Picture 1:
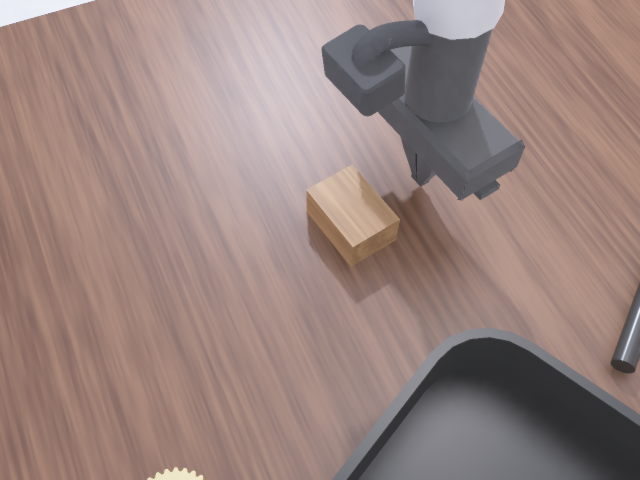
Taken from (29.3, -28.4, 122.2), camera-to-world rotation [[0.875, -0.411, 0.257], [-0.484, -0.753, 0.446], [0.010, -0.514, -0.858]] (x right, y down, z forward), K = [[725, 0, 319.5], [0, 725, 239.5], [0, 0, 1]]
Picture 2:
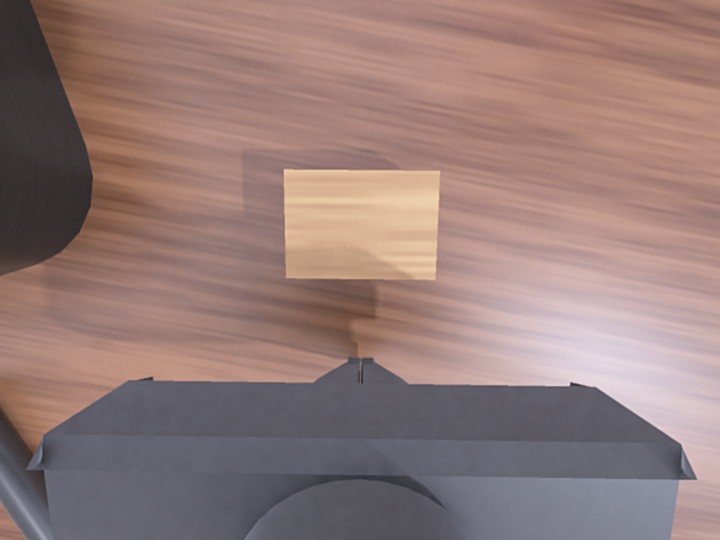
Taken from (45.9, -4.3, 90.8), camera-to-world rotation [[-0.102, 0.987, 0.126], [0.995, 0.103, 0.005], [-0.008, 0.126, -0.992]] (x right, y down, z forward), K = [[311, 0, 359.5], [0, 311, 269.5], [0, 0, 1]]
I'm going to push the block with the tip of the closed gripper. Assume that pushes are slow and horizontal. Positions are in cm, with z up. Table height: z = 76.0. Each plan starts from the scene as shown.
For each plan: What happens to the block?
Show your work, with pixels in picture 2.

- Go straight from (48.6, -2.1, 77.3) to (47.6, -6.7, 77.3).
Center of mass: (361, 226)
Path: (405, 296) to (305, 263)
Looking along the push, its line passes 2.3 cm left of the center of mass.
Pushing on the left turns it clockwise.
Answer: It slides, and turns clockwise by about 10° (seen from above).

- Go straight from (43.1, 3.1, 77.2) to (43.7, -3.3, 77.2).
Center of mass: (361, 226)
Path: (543, 182) to (392, 180)
Looking along the push, its line passes 1.9 cm right of the center of mass.
Pushing on the right turns it counterclockwise.
Answer: It slides, and turns counterclockwise by about 25° (seen from above).

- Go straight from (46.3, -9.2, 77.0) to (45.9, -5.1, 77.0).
Center of mass: (361, 226)
Path: (252, 226) to (345, 227)
Looking along the push, its line passes 0.1 cm right of the center of mass.
That leaves almost no lever to turn it.
Answer: It slides along with almost no turn.

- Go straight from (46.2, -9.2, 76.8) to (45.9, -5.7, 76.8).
Center of mass: (361, 226)
Path: (253, 225) to (332, 225)
The line of the push goes through the center of mass.
That leaves almost no lever to turn it.
Answer: It slides along with almost no turn.

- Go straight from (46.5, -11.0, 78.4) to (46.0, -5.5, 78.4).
Center of mass: (361, 226)
Path: (195, 228) to (333, 229)
Looking along the push, its line passes 0.1 cm right of the center of mass.
That leaves almost no lever to turn it.
Answer: It slides along with almost no turn.
